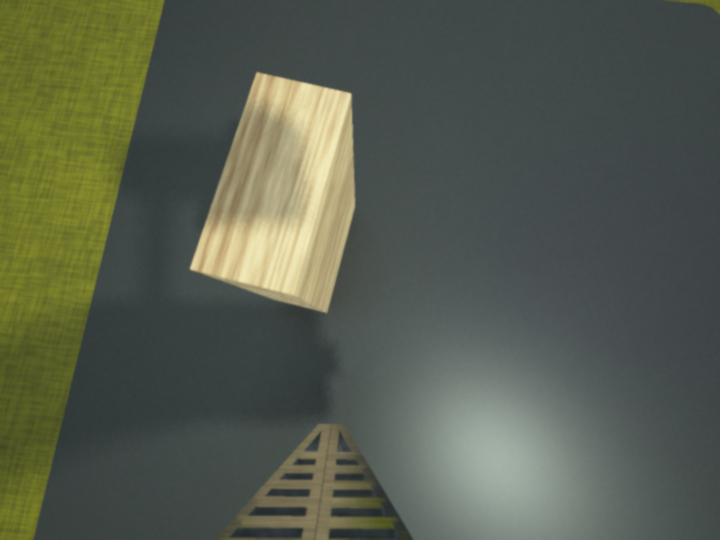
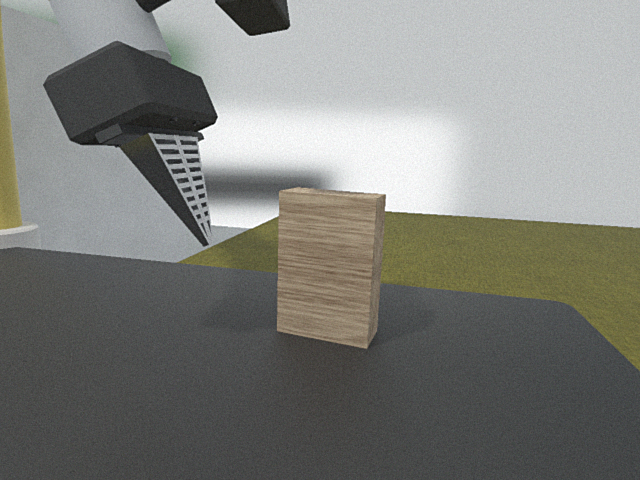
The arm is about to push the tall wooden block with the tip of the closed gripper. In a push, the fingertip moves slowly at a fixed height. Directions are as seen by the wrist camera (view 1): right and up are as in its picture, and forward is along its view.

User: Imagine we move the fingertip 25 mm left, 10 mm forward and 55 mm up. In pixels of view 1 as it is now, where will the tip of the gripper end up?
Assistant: (271, 282)

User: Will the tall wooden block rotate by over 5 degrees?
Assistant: Yes.

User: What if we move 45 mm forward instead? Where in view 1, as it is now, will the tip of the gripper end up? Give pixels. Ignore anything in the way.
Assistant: (338, 387)

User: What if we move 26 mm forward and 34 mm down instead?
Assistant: (336, 478)

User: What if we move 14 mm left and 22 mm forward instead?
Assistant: (303, 406)

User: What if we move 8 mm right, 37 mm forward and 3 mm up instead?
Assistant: (354, 387)

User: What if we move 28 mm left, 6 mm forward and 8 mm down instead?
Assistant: (260, 442)

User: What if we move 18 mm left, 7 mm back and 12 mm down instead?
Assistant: (278, 472)

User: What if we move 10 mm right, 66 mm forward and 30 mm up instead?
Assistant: (358, 321)

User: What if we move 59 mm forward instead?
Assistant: (340, 379)
